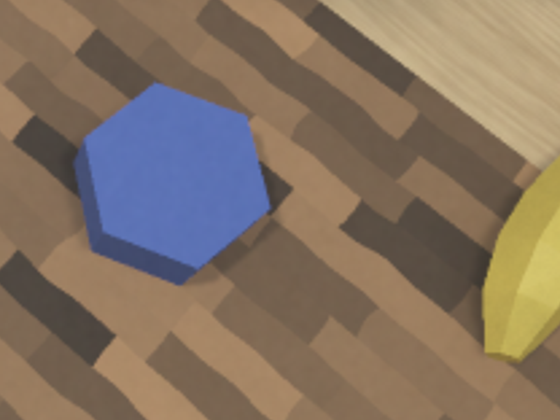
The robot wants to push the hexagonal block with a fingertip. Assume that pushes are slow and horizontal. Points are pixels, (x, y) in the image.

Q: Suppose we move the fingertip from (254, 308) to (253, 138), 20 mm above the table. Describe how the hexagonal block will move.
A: It slides, and turns counterclockwise by about 40° (seen from above).
